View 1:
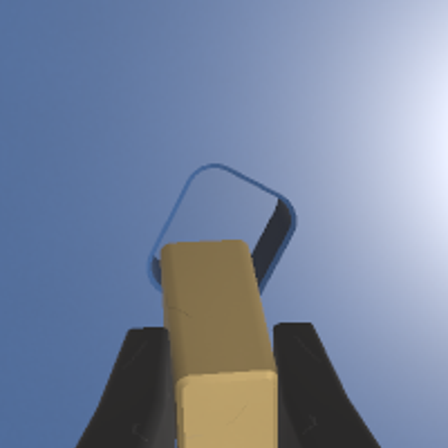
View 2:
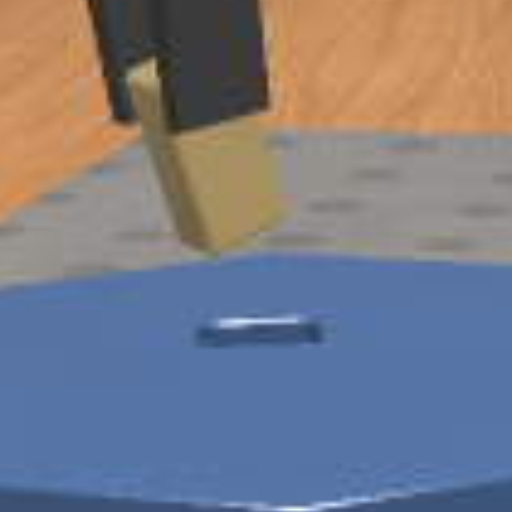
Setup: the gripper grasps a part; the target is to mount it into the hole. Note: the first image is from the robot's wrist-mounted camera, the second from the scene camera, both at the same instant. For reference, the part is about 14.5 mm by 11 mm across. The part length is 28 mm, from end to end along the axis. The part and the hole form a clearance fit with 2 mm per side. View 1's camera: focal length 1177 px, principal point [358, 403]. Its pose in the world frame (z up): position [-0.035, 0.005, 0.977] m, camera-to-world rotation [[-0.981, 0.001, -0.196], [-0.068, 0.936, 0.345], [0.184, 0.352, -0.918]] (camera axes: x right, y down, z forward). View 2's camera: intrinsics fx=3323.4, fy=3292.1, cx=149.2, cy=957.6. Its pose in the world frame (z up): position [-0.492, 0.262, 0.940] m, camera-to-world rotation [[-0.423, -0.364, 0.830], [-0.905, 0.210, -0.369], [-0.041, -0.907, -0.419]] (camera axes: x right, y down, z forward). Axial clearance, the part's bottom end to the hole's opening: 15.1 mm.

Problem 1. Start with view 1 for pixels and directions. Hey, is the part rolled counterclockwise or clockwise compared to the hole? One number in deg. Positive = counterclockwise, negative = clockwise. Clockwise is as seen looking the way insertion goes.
30

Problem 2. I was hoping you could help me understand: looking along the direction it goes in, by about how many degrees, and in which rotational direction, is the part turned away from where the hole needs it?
30° counterclockwise

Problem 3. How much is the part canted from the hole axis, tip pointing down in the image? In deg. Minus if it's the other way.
-18

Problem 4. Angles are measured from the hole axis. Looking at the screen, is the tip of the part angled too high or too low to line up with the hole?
Too high

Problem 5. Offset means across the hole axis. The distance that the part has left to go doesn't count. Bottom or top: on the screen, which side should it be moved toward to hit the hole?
top

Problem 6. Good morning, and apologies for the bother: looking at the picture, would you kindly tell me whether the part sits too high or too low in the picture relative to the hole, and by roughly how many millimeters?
Too low, by 2 mm
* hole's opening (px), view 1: [221, 244]
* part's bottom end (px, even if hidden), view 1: [205, 287]
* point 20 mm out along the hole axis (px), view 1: [234, 281]
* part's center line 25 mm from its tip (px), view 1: [226, 412]
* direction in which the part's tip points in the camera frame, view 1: [-0.19, -0.63, 0.76]
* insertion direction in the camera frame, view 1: [-0.18, -0.35, 0.92]
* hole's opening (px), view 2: [259, 331]
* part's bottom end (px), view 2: [234, 230]
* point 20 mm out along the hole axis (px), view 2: [255, 200]
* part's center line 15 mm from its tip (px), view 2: [204, 139]
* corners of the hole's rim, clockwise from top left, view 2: [197, 322], [319, 317], [322, 341], [198, 346]
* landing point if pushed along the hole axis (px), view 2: [237, 329]
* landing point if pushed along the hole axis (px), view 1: [198, 259]

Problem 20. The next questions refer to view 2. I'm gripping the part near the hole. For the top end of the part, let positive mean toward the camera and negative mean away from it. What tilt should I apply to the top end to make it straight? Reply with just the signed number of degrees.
-10

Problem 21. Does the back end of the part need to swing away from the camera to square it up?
Yes
